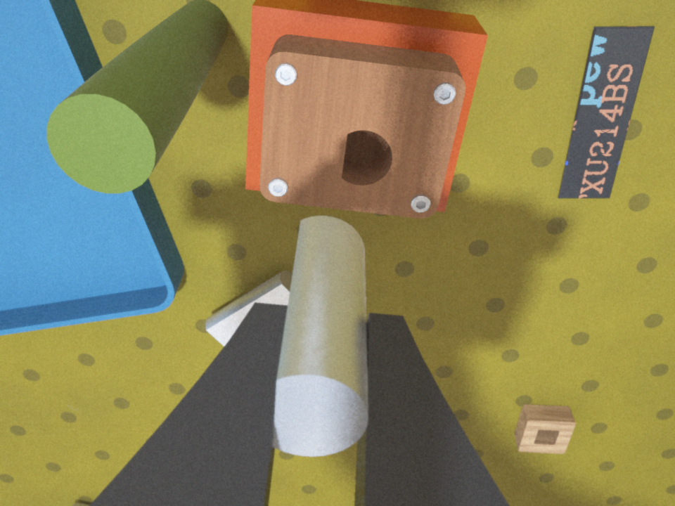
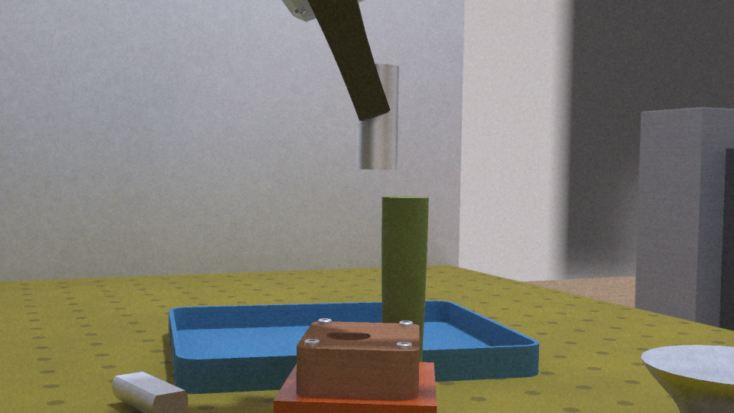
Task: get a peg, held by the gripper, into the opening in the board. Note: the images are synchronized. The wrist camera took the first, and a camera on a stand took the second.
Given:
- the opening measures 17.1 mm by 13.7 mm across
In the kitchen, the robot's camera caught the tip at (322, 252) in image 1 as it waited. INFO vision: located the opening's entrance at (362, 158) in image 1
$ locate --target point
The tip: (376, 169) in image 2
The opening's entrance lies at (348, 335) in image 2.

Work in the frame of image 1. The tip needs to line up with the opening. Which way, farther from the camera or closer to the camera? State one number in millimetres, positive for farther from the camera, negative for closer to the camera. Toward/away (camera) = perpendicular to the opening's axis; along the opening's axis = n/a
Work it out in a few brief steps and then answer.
Image 1: tip at (322, 252), opening at (362, 158)
Image 2: tip at (376, 169), opening at (348, 335)
Let g be the gap along the axis, d the offset away from image 1's camera, and s the offset to the right in image 1
s ≈ -8.4 mm
In image 1 it looks 17.3 mm out along the axis: 0.42 g + 0.91 d + 0.05 s = 17.3
In image 2 it looks 64.4 mm out along the axis: 0.98 g - 0.2 s = 64.4
Solving: g = 64.0 mm, d = -10.1 mm
Final answer: 10.1
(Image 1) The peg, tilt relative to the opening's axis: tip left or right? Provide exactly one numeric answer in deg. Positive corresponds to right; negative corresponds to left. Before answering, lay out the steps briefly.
Tip at (322, 252)
30 mm back along its center line: (313, 364)
If it were straight, that would be at (313, 364)
The difference has a component of 0.0 px left
At about 6.78 px/mm, that's 0.0 / 6.78 = 0.0 mm
Its back end leans asin(0.0 / 30) = 0° that way
Final answer: 0
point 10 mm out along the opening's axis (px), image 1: (362, 174)
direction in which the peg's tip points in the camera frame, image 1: [0.03, -0.55, 0.83]
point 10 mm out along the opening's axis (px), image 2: (349, 309)
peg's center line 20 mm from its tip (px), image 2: (377, 118)
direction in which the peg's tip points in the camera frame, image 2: [-0.02, 1.00, 0.05]
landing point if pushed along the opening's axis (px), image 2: (374, 331)
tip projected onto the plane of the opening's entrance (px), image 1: (333, 123)
